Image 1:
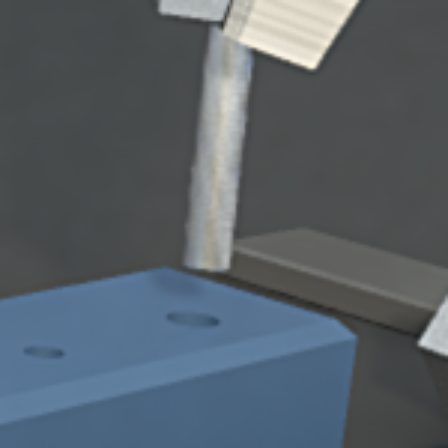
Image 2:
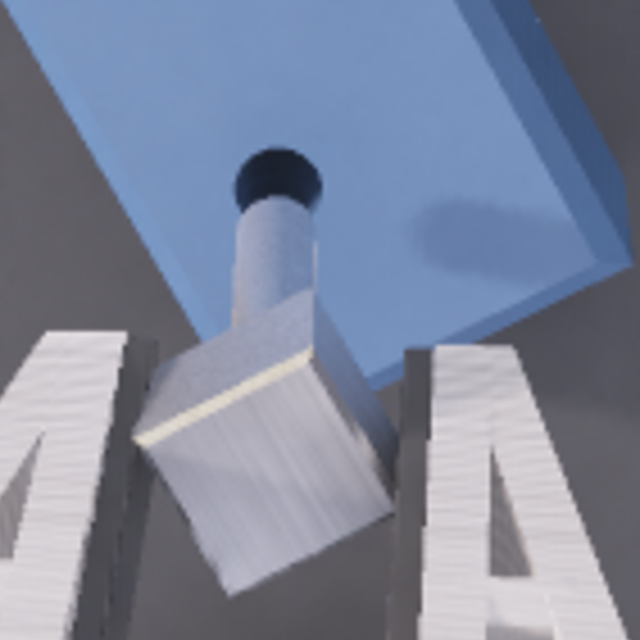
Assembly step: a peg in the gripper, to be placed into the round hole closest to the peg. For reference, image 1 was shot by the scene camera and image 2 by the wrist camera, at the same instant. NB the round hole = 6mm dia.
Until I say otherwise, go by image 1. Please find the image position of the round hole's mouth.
(192, 319)
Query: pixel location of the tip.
(205, 267)
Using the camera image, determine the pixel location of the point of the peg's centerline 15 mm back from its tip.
(220, 131)
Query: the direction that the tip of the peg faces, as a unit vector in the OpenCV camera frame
[-0.06, 0.95, 0.31]
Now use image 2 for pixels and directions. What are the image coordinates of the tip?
(276, 233)
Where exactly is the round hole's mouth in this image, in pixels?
(278, 189)
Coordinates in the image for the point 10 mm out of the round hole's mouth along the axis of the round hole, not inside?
(267, 242)
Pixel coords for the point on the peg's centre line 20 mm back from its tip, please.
(274, 357)
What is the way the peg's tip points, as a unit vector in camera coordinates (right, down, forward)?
[-0.09, -0.24, 0.97]
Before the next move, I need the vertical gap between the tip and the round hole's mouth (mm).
5.8
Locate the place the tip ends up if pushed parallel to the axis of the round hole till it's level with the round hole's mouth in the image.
(282, 202)
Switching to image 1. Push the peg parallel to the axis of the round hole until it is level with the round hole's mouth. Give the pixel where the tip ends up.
(199, 318)
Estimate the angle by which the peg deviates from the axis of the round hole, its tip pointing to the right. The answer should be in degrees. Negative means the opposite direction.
1
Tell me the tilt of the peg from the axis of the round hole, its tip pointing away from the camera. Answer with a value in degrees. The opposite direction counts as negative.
-4
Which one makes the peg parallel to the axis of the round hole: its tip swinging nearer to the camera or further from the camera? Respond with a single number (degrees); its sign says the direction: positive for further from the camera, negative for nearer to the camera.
4
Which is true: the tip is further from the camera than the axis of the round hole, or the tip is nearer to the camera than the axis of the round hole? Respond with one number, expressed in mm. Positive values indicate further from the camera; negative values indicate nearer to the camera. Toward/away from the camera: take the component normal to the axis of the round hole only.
0.6
